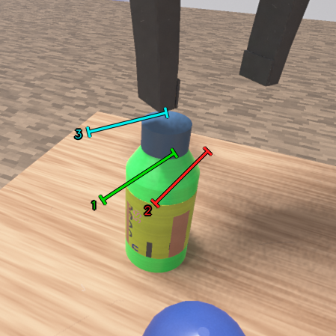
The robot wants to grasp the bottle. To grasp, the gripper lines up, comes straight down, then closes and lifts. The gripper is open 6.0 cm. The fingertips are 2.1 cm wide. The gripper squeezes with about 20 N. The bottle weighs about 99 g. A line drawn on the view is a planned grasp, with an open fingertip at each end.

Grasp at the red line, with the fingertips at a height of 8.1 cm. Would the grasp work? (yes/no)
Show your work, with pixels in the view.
Open fingertips: (155, 203) and (207, 151)
Way in: clear.
The fingers overlap it by 2.3 cm from their tips.
They meet a corner or a slope.
That's too steep for friction to hold.
Answer: no
